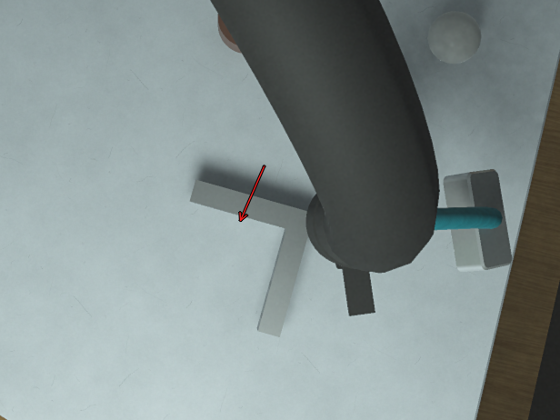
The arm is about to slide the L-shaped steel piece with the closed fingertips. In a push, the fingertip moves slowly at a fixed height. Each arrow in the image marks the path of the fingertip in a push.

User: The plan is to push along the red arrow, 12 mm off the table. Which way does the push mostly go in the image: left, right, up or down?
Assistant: down

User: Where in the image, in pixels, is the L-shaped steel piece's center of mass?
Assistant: [265, 241]

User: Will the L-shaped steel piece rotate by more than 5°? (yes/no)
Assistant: yes
